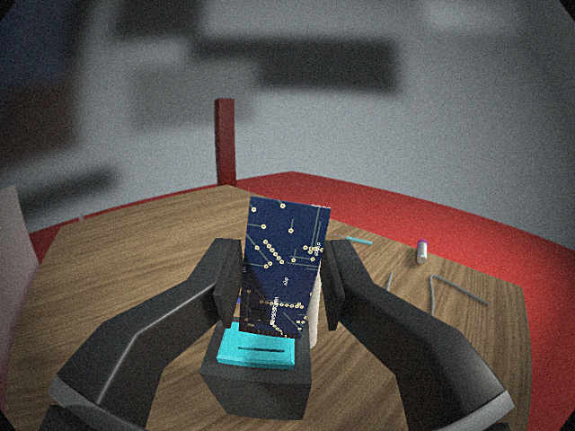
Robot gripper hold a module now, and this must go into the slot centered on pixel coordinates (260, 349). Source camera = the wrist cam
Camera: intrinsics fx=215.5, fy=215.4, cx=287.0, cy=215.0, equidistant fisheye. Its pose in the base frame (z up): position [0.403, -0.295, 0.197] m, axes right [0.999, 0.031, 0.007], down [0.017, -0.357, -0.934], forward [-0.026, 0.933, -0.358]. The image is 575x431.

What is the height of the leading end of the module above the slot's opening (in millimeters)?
33 mm

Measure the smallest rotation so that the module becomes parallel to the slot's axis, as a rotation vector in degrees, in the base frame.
[9, -8, 0]

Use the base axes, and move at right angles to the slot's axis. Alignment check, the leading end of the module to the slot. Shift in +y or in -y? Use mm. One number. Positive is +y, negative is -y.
13

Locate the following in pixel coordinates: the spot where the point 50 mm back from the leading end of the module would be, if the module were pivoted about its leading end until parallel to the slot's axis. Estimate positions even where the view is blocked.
(263, 237)

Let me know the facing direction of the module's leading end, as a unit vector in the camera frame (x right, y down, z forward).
[-0.15, 0.96, 0.21]

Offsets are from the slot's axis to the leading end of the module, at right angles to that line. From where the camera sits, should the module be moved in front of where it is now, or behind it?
behind

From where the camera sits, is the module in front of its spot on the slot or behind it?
in front

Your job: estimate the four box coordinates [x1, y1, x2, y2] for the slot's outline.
[237, 346, 284, 352]

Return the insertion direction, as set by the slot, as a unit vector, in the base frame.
[0.00, 0.00, -1.00]

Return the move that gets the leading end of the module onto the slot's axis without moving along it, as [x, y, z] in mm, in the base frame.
[-8.1, 13.1, 0.0]

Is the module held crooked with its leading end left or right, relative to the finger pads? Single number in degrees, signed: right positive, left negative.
-8

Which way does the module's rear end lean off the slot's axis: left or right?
right

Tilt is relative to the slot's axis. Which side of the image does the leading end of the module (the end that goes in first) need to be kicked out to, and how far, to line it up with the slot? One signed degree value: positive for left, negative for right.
-10°

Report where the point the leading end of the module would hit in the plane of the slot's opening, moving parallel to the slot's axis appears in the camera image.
(272, 368)

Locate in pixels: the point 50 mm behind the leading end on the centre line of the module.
(286, 230)

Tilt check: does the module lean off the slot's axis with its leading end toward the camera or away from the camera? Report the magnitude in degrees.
toward, 7 deg

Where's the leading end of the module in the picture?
(269, 335)
